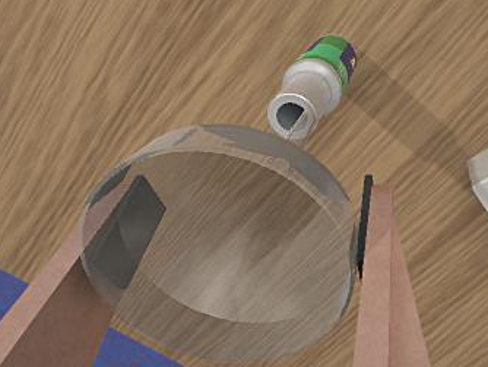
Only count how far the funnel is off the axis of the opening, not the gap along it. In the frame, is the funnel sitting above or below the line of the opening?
Above
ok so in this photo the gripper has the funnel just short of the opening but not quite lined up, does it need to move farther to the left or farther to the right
farther to the left
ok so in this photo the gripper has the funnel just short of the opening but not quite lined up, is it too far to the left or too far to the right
too far to the right
